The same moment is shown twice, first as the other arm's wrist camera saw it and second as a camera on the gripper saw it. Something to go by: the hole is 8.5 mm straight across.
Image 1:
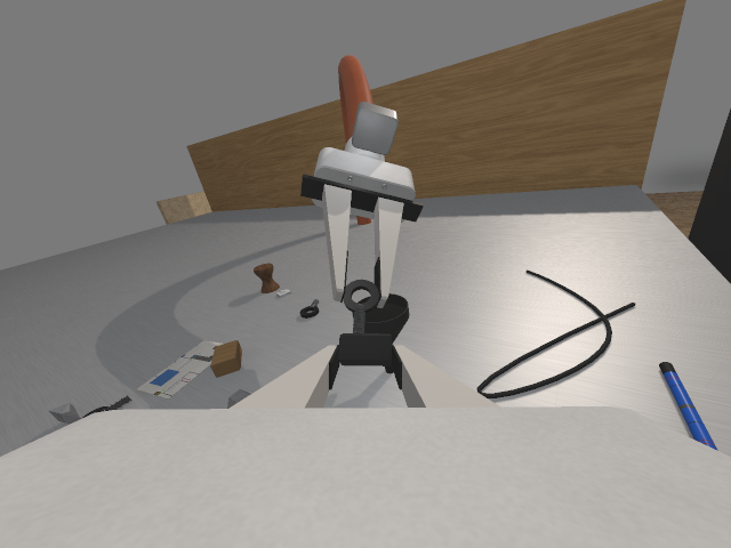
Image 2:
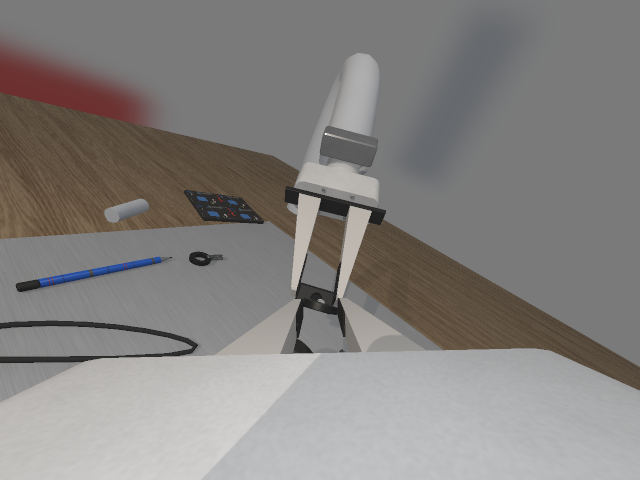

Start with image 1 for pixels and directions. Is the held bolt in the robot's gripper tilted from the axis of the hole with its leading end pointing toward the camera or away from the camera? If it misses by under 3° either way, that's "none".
Toward
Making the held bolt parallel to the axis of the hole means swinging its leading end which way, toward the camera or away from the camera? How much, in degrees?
Away, 5°
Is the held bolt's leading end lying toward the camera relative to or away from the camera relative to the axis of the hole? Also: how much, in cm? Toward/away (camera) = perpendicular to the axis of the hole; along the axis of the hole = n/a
Away, 0.38 cm
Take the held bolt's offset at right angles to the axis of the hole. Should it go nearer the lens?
Yes
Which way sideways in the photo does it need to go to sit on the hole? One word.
right
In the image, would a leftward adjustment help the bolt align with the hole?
No
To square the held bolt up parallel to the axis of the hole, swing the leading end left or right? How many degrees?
Right, 1°
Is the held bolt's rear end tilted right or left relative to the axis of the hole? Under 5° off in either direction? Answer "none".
none
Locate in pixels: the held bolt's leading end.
(358, 334)
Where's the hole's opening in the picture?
(364, 337)
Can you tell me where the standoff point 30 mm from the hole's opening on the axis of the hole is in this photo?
(366, 294)
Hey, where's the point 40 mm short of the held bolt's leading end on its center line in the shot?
(361, 282)
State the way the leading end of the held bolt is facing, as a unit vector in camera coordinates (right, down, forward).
[-0.04, 0.85, -0.52]
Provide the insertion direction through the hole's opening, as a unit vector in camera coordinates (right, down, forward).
[-0.02, 0.90, -0.44]
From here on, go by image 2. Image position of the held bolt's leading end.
(320, 304)
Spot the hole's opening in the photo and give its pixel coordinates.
(316, 298)
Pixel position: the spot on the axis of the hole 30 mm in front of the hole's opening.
(317, 296)
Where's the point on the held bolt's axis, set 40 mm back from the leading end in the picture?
(320, 307)
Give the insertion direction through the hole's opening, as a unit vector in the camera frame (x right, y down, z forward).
[-0.05, 0.23, 0.97]
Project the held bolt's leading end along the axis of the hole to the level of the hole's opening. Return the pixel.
(320, 304)
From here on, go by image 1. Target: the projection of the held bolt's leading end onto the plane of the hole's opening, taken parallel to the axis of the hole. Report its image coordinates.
(358, 338)
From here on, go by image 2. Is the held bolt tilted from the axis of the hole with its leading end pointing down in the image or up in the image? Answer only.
Up
